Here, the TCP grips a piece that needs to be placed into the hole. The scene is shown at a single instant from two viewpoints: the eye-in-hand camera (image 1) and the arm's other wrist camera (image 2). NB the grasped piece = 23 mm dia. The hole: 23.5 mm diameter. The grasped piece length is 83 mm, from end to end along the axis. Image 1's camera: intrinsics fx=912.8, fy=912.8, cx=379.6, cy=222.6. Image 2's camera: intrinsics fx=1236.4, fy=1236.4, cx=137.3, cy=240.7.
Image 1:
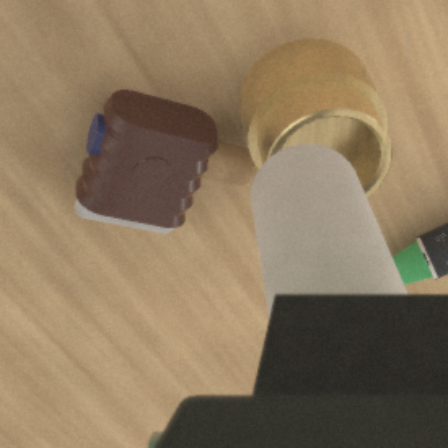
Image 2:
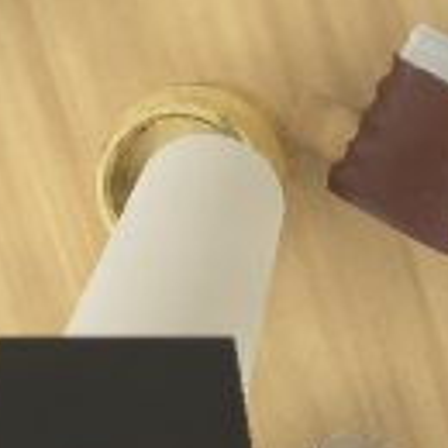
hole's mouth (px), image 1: x=330, y=164
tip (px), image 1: x=306, y=195
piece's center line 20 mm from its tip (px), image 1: x=318, y=237
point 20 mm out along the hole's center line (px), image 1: x=351, y=222
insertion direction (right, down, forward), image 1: [-0.26, -0.64, 0.73]
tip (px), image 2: x=209, y=203
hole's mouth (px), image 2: x=177, y=190
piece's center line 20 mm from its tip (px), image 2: x=190, y=260
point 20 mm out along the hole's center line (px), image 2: x=146, y=209
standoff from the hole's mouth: 9.5 mm
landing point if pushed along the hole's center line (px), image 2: x=221, y=194
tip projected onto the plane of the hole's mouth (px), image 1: x=297, y=168
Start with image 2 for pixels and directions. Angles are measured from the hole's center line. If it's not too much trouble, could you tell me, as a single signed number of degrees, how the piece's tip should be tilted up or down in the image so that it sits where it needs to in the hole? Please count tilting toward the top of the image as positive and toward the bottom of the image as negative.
-15°
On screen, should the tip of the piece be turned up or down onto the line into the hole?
down
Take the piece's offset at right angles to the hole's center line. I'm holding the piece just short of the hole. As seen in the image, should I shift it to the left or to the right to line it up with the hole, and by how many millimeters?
To the left, 7.4 mm
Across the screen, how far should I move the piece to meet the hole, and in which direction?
7.4 mm to the left
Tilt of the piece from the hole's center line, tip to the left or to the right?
left
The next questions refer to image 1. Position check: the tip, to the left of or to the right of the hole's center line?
left
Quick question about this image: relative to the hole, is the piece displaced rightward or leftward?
It's displaced leftward.
